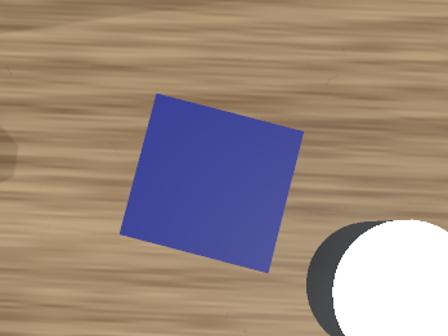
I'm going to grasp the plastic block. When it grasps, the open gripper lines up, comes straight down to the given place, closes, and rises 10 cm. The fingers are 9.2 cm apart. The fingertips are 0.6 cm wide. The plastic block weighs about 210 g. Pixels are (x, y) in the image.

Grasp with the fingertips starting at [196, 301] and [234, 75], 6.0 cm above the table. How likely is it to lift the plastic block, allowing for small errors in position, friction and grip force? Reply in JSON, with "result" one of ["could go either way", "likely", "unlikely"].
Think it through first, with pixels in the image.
Way in: clear.
The fingers overlap it by 0.8 cm from their tips.
Width at the pads: 5.6 cm
Once gripped, the pads press on it about 5° from head-on.
Weight: about 210 g
Center of mass: [204, 189], 0.3 cm horizontally from the middle of where it's gripped
The pads can hold that.
Answer: {"result": "likely"}
